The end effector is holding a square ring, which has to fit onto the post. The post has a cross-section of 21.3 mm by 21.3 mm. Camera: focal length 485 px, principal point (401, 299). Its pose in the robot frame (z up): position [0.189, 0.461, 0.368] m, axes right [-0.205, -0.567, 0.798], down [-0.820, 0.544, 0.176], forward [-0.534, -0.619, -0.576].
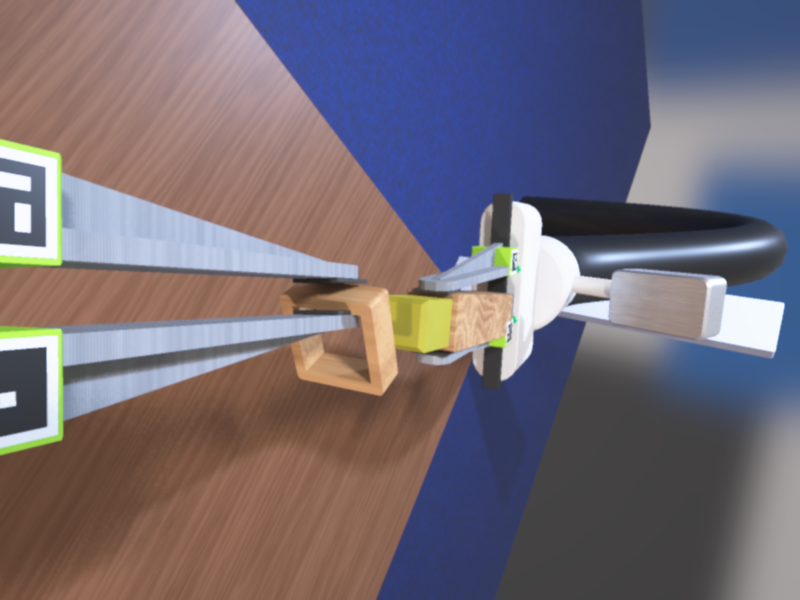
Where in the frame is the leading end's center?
(349, 327)
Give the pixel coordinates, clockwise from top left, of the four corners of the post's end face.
(382, 300), (421, 304), (417, 347), (379, 341)
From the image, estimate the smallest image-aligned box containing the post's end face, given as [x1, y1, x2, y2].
[379, 300, 421, 347]
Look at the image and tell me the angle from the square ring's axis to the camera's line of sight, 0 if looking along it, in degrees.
44
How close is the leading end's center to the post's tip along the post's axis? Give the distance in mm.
28.8 mm
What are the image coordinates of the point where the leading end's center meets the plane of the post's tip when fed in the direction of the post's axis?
(387, 322)
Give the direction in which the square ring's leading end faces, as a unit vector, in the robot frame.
[-0.14, -0.97, -0.21]
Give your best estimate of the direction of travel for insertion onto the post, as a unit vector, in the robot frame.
[-0.56, -0.81, -0.17]
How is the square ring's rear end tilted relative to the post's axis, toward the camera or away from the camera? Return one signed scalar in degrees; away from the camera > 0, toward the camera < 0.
5
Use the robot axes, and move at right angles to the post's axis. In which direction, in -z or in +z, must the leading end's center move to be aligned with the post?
+z
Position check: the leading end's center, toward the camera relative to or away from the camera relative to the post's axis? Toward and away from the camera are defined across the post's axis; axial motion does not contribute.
Away
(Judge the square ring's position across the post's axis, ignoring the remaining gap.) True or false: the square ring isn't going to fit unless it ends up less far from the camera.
True
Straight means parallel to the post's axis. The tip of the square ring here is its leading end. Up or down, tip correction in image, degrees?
Down 26°
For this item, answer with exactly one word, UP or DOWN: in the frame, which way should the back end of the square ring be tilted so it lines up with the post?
UP
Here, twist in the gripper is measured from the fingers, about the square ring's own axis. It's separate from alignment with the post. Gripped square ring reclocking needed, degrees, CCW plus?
+7°
